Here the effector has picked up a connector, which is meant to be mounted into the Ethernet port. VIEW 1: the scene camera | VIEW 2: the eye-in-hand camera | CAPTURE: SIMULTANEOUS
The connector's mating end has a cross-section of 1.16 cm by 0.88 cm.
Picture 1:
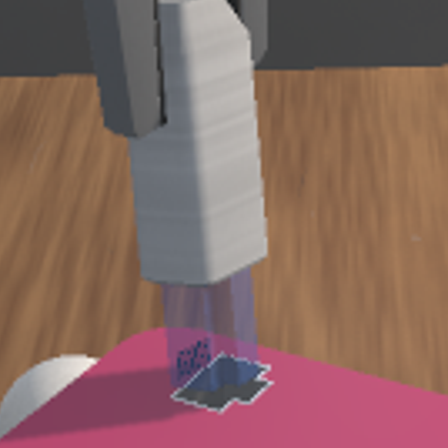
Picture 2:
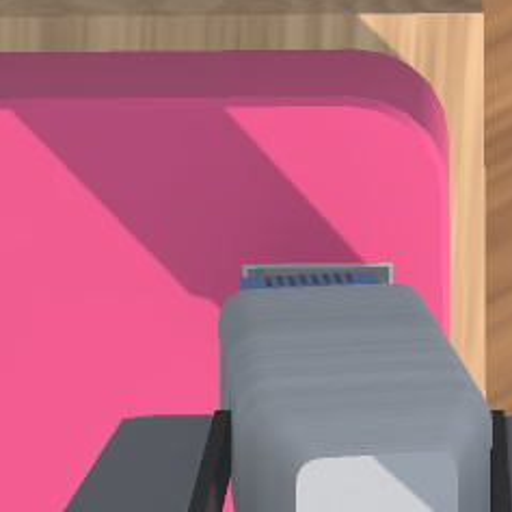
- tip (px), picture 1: (215, 376)
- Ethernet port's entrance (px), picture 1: (221, 382)
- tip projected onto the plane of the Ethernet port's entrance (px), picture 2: (308, 305)
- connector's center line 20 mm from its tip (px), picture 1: (202, 232)

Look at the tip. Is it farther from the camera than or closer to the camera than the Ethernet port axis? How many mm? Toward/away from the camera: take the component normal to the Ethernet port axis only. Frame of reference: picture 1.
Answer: 1 mm closer

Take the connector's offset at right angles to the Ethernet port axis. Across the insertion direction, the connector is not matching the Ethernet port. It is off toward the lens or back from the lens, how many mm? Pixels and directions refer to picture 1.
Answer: Toward the lens, 1 mm.
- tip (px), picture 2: (306, 311)
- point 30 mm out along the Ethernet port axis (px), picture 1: (209, 181)
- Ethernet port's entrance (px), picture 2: (319, 307)
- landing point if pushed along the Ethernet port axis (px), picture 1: (216, 385)

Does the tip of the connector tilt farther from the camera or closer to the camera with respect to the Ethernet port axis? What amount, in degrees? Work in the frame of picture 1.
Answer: 11.8 degrees closer

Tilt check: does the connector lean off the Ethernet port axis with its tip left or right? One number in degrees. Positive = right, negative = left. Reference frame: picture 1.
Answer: 1.9

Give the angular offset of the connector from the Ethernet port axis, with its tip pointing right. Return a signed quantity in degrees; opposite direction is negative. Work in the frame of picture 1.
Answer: 1.9
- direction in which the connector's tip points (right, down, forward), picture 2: [-0.17, -0.02, 0.99]

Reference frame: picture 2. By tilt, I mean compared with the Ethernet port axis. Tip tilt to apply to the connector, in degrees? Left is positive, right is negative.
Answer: -7.2°

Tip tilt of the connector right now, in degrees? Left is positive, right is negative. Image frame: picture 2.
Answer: +7.2°
